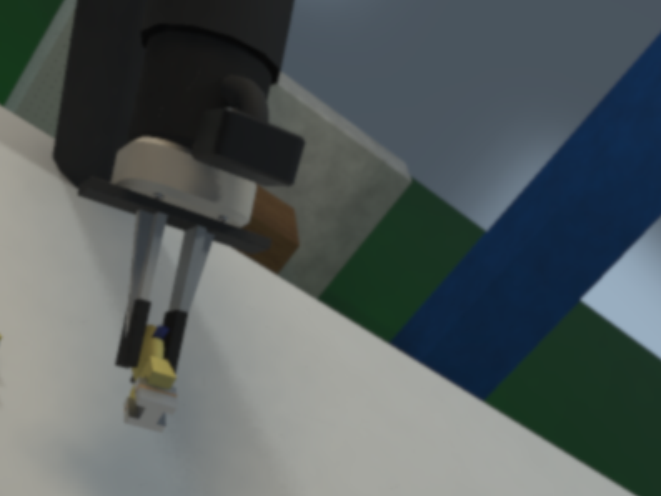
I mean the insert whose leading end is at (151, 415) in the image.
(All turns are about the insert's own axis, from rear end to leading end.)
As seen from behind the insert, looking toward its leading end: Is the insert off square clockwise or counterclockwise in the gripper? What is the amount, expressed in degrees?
Counterclockwise, 2°
